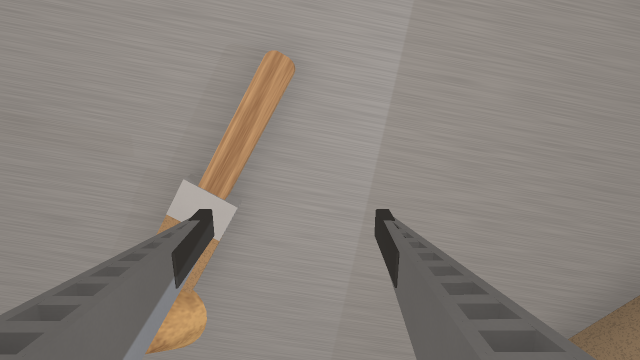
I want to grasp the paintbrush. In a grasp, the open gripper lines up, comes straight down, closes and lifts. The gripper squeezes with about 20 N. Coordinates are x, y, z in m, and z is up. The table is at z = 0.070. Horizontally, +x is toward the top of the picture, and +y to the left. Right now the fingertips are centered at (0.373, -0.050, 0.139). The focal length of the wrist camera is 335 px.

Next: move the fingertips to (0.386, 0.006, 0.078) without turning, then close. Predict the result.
It's held firmly, and lifts cleanly.

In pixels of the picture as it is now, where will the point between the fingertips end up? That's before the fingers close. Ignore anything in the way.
(209, 163)
